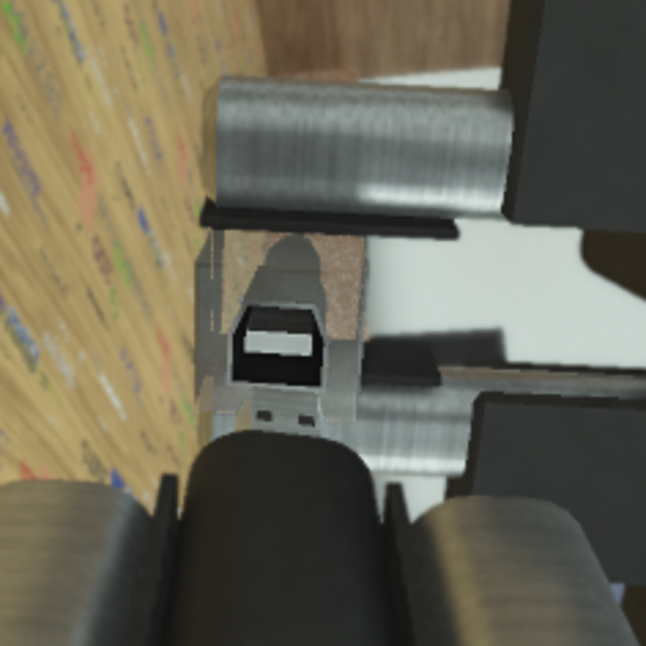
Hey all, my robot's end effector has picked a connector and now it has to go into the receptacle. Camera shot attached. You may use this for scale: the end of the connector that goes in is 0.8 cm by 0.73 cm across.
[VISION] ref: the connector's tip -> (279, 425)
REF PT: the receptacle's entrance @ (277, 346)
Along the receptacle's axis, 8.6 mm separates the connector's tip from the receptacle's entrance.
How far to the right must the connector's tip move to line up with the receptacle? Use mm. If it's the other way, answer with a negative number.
-1.4

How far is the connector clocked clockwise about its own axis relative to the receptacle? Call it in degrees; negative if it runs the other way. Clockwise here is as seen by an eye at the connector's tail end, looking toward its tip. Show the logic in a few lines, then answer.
Across its tip, its midline runs from (235, 420) to (324, 430)
Matched to the receptacle, that would run from (235, 423) to (324, 427)
So it's rolled about 5° clockwise
Final answer: 5

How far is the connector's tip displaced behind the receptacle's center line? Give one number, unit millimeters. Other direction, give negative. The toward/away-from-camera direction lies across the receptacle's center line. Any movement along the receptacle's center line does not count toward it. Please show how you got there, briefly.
Tip at (279, 425), receptacle at (277, 346)
Gap along the axis ≈ 8.6 mm
Pushed straight in, it lands at (286, 384)
Its miss has a component of 36.4 px away from the viewer
Scale that way ≈ 9.44 px/mm
Offset = 36.4 / 9.44 = 3.9 mm
Final answer: 3.9

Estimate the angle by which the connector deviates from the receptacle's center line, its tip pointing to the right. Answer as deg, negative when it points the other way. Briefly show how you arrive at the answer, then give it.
Tip at (279, 425)
20 mm back along its center line: (279, 555)
If it were straight, that would be at (260, 555)
The difference has a component of 18.9 px to the right
At about 14.11 px/mm, that's 18.9 / 14.11 = 1.3 mm
Its tail end leans asin(1.3 / 20) = 4° that way, so its tip points to the left
Final answer: -4
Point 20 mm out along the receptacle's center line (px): (259, 446)
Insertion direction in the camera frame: [0.06, -0.42, 0.91]
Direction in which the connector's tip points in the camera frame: [-0.01, -0.42, 0.91]
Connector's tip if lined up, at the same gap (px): (270, 384)
